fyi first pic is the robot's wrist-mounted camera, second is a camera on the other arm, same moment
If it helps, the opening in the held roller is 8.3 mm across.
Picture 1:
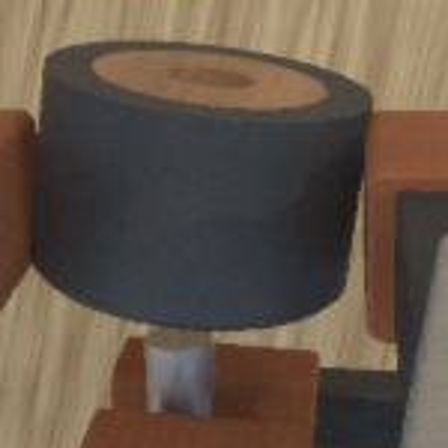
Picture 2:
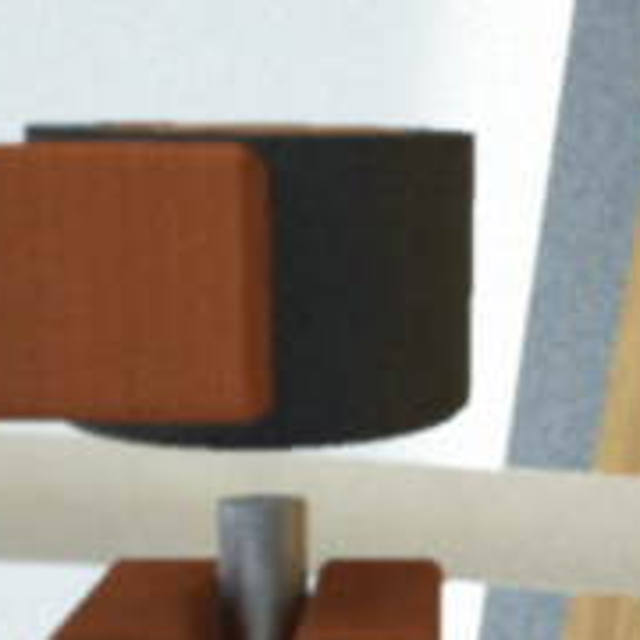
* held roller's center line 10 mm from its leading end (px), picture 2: (258, 269)
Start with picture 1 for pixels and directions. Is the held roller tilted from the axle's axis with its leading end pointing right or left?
left
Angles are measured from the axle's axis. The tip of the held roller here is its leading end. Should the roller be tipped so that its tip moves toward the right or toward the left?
Its tip should move toward the right.
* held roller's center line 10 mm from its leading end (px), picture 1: (201, 173)
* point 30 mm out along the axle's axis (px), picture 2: (249, 84)
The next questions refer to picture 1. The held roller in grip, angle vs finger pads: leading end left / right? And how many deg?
8° left
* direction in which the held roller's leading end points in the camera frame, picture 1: [-0.14, 0.95, 0.28]
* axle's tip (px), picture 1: (178, 336)
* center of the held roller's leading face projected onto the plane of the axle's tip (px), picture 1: (193, 334)
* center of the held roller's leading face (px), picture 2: (263, 406)
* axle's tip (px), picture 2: (261, 499)
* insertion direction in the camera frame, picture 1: [-0.01, 0.95, 0.30]
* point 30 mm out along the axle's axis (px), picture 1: (167, 43)
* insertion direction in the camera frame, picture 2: [0.00, 0.98, 0.21]
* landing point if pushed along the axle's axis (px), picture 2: (265, 502)
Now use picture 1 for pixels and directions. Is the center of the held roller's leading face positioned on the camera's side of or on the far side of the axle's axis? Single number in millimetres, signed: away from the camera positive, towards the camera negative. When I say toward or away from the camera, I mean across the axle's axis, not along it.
0.3
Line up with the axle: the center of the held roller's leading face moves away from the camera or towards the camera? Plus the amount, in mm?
0.3 mm towards
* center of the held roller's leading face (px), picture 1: (190, 269)
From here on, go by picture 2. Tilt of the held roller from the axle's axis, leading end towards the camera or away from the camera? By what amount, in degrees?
8° away
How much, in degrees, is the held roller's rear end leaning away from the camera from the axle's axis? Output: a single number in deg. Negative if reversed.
-8
